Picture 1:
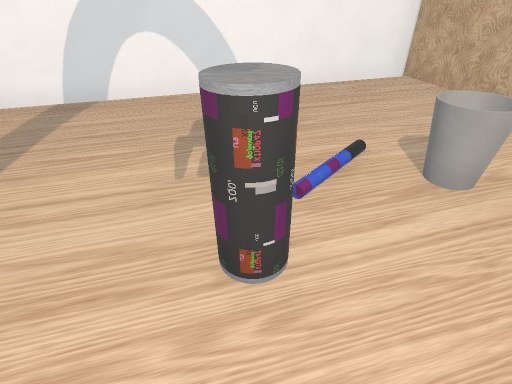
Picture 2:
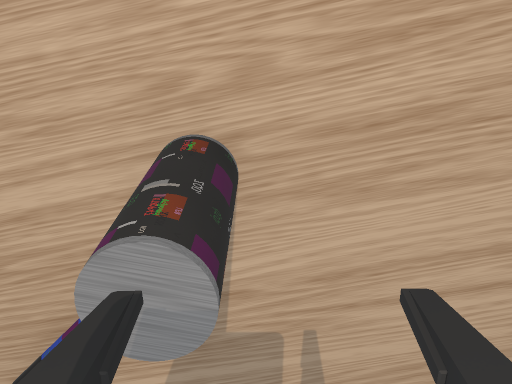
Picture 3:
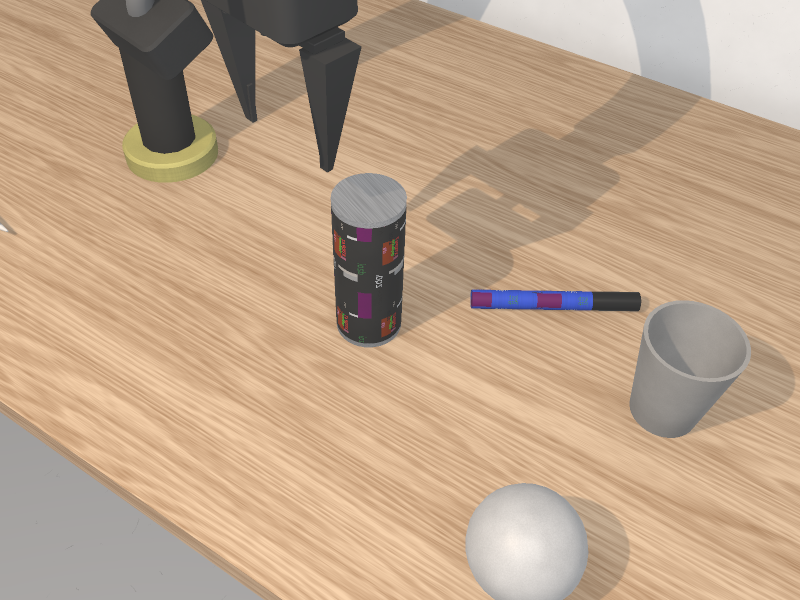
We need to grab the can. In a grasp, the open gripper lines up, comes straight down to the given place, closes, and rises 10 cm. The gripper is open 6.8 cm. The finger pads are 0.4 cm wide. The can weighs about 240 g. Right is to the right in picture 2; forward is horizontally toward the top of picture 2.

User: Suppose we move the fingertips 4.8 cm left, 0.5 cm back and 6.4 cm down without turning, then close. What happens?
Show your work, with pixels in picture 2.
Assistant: Open fingertips: (65, 209) and (234, 207)
Their height above the table: 10.7 cm
Way in: clear.
The fingers overlap it by 2.7 cm from their tips.
They only catch its edge, so the first finger pushes it aside.
Answer: A finger catches its edge, and pushes it aside.

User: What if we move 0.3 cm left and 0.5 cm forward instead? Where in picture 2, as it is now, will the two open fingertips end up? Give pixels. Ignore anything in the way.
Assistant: (129, 281) and (389, 278)

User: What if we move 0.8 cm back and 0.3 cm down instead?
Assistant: (148, 311) and (393, 309)

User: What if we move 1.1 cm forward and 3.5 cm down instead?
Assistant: (166, 202) and (375, 200)

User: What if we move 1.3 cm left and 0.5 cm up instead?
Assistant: (87, 308) and (354, 306)

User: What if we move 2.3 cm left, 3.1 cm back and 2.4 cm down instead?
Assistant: (100, 330) and (300, 329)
